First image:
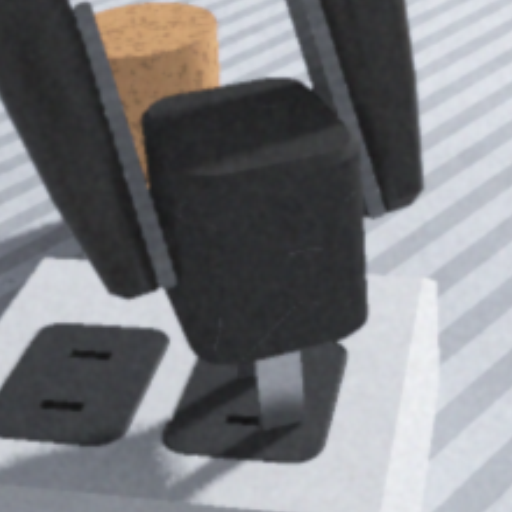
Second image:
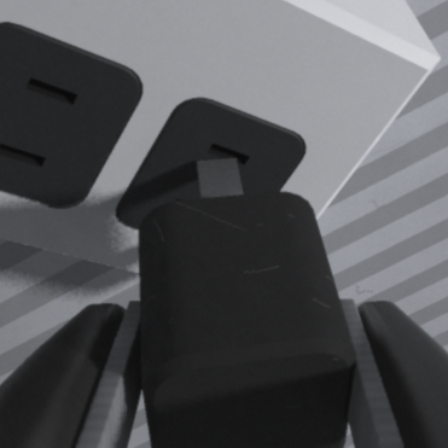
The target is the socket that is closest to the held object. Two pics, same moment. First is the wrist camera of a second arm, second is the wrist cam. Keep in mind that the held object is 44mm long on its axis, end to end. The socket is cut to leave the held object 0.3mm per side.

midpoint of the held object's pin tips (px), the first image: x=269, y=398
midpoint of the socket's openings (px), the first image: x=258, y=393
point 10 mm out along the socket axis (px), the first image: x=252, y=336
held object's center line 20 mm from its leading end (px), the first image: x=259, y=280
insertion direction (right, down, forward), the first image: [0.08, 0.92, 0.39]
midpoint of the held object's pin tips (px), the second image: x=217, y=191
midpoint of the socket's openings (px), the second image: x=210, y=182
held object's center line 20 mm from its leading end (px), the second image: x=231, y=280
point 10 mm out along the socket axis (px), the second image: x=216, y=223
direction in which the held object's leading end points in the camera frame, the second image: [-0.20, -0.62, 0.76]
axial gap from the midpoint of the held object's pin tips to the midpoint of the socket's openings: 0.2 mm
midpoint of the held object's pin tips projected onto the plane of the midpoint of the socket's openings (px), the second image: x=217, y=190
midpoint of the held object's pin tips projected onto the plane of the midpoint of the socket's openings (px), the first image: x=269, y=399
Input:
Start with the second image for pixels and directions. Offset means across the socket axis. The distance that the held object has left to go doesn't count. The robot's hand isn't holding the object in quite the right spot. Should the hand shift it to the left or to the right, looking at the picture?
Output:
It should shift it to the left.
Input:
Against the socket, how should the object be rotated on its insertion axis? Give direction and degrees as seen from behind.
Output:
Clockwise 29°
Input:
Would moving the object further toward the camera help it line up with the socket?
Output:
Yes
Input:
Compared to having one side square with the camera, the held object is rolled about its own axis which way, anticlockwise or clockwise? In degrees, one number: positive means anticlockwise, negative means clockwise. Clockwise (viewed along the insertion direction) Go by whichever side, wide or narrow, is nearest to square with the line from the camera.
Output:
-5
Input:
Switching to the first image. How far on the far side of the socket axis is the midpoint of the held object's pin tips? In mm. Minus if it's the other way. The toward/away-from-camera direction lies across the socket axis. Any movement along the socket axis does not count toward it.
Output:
-1.7
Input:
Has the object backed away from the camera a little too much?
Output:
No
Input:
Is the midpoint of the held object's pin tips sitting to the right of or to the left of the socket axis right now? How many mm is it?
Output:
1.5 mm right
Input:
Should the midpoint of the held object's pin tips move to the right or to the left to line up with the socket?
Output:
left
